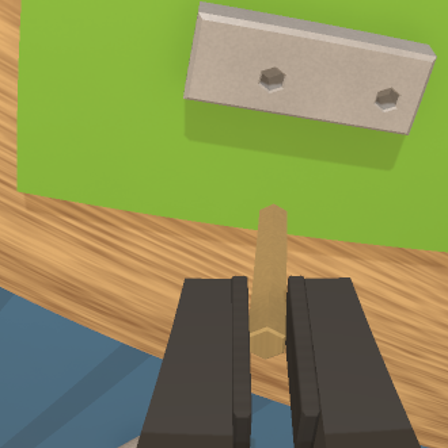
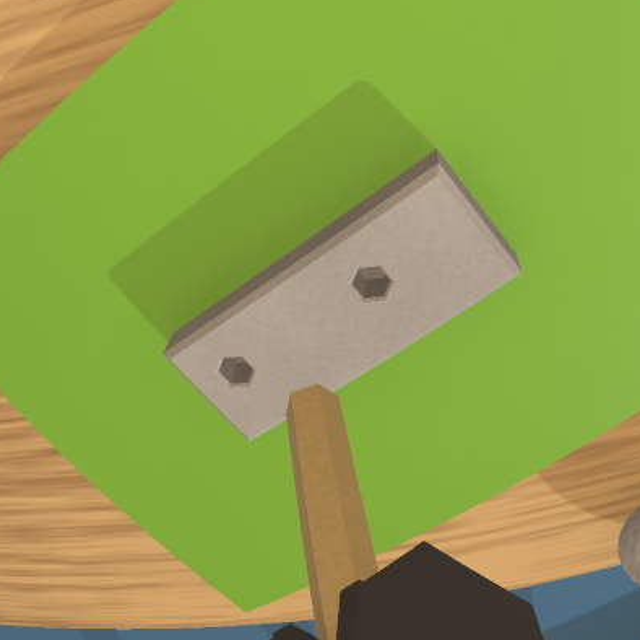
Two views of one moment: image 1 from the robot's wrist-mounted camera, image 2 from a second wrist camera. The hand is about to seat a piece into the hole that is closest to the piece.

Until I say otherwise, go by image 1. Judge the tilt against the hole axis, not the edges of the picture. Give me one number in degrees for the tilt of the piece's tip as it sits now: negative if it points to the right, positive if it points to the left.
-3°
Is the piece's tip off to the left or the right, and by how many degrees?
The right, 3°
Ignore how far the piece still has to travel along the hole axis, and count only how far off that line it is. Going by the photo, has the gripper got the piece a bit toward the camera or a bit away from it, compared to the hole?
A bit away from the camera, 7.2 mm.
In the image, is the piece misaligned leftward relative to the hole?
Yes
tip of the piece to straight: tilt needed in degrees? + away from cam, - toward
-12°
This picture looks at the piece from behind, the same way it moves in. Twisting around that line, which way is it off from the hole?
Counterclockwise.
